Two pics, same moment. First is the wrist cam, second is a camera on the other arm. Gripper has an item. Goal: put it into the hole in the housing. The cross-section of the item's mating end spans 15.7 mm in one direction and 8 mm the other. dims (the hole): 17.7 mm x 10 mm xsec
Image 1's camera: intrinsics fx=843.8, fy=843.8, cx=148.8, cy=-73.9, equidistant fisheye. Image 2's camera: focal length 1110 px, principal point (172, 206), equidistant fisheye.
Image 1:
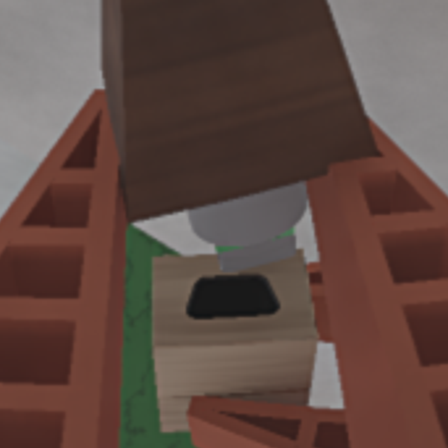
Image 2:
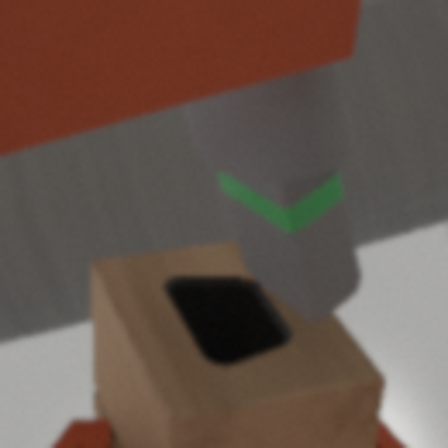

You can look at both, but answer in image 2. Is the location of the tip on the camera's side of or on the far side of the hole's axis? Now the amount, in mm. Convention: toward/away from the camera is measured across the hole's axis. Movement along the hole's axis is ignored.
Camera's side, 2 mm
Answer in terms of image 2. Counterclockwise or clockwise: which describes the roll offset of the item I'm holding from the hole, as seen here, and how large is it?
Counterclockwise, 8°.
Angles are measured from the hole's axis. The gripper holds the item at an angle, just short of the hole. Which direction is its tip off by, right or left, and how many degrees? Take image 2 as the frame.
Right, 17 degrees
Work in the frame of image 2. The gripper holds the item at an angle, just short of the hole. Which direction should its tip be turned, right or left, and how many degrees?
Left, 17 degrees
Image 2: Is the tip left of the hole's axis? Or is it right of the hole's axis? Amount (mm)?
Right, 9 mm
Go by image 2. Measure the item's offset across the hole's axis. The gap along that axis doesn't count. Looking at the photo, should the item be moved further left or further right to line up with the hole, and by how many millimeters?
Further left, 9 mm
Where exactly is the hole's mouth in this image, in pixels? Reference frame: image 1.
(232, 295)
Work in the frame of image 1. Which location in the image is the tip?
(255, 250)
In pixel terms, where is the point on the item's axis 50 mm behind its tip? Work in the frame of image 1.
(233, 118)
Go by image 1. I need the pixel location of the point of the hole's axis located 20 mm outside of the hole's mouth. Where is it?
(232, 231)
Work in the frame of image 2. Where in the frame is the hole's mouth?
(229, 314)
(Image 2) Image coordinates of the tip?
(309, 286)
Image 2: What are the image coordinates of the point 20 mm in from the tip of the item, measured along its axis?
(267, 123)
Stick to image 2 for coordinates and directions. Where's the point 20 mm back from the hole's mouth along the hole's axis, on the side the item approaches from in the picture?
(238, 156)
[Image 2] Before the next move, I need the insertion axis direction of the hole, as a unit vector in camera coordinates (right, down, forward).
[-0.02, 0.88, 0.47]
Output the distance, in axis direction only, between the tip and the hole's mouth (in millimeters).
6 mm
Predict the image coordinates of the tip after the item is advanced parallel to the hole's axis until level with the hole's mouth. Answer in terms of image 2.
(304, 329)
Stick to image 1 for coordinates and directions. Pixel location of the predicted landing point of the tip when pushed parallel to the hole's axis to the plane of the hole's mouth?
(254, 267)
